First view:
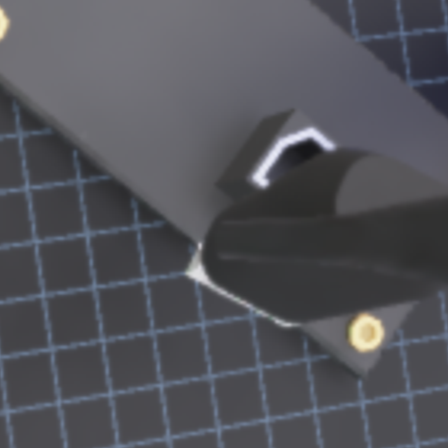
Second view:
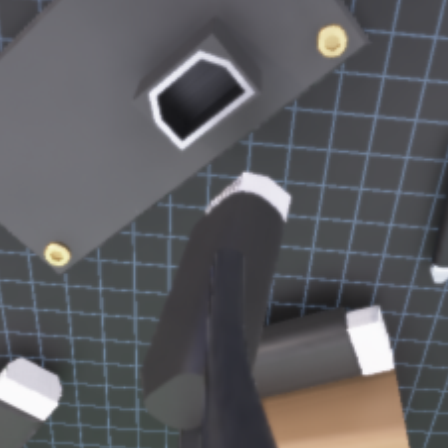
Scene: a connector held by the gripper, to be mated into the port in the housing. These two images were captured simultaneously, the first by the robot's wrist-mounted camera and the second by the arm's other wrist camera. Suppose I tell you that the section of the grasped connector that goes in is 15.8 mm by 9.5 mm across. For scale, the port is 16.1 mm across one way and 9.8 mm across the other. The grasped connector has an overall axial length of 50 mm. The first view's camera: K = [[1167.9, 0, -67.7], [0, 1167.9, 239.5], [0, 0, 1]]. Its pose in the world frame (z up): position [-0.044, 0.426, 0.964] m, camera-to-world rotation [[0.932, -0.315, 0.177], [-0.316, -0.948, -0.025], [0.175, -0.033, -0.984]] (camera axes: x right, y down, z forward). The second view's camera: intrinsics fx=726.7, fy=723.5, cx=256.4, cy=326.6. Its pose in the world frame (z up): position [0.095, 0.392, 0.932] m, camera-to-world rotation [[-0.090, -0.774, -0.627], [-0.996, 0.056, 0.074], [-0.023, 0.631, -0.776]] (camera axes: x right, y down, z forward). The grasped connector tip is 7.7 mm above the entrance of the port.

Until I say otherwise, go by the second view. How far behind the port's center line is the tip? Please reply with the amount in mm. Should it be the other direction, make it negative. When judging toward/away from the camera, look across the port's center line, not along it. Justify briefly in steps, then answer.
The second view: tip at (245, 203), port at (196, 97)
The first view: tip at (249, 270), port at (320, 184)
Let g be the gap along the axis, d the offset away from the second view's camera, and s the offset to the right in the second view
s ≈ 11.9 mm
In the second view it looks 16.6 mm out along the axis: 0.38 g + 0.92 d - 0.1 s = 16.6
In the first view it looks -11.3 mm out along the axis: 0.48 g - 0.87 d - 0.07 s = -11.3
Solving: g = 7.6 mm, d = 16.2 mm
Answer: 16.2
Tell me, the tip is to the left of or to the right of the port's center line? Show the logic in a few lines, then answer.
Tip at (245, 203), port at (196, 97)
Gap along the axis ≈ 7.7 mm
Pushed straight in, it lands at (246, 184)
Its miss has a component of 61.7 px to the right
Scale that way ≈ 5.2 px/mm
Offset = 61.7 / 5.2 = 11.9 mm
Answer: right
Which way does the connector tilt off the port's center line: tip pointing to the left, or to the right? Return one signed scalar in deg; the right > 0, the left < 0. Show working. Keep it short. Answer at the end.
Tip at (245, 203)
30 mm back along its center line: (213, 309)
If it were straight, that would be at (238, 296)
The difference has a component of 21.9 px to the left
At about 6.18 px/mm, that's 21.9 / 6.18 = 3.5 mm
Its tail end leans asin(3.5 / 30) = 7° that way, so its tip points to the right
Answer: 7
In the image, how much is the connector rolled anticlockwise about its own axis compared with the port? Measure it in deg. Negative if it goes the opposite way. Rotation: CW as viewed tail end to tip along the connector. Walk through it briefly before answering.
Across its tip, its midline runs from (226, 188) to (263, 218)
Matched to the port, that would run from (229, 186) to (260, 220)
So it's rolled about 9° anticlockwise
Answer: 9
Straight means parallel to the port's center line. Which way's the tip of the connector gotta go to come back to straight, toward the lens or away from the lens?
Away
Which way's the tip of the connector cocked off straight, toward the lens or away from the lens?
Toward
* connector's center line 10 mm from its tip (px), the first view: (272, 262)
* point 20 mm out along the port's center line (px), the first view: (395, 172)
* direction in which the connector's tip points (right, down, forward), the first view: [-0.04, 0.14, 0.99]
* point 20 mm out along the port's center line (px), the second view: (185, 144)
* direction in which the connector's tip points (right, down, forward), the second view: [0.16, -0.70, 0.70]
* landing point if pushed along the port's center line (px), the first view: (226, 271)
